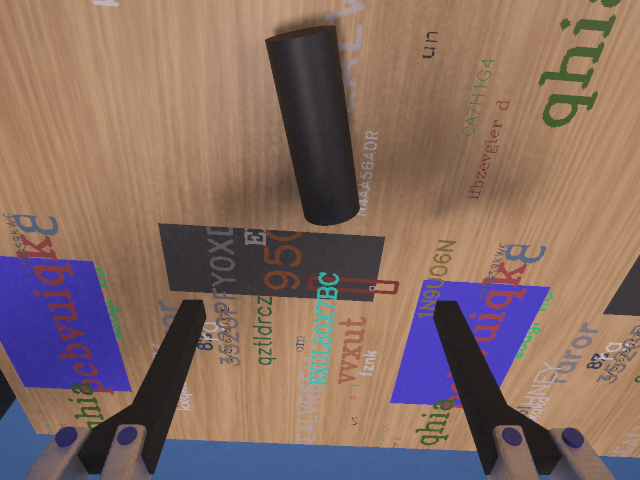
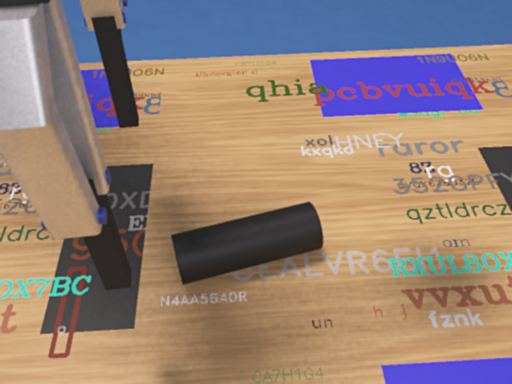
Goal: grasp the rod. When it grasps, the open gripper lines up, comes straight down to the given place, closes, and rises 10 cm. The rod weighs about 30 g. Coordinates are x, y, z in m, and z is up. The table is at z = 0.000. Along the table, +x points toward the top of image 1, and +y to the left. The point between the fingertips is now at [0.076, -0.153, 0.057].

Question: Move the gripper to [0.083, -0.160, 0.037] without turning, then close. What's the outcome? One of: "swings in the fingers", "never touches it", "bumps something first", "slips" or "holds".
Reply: never touches it

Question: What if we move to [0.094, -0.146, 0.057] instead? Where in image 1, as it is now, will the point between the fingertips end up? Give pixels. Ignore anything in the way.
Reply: [298, 269]

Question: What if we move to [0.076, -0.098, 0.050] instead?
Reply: [175, 295]
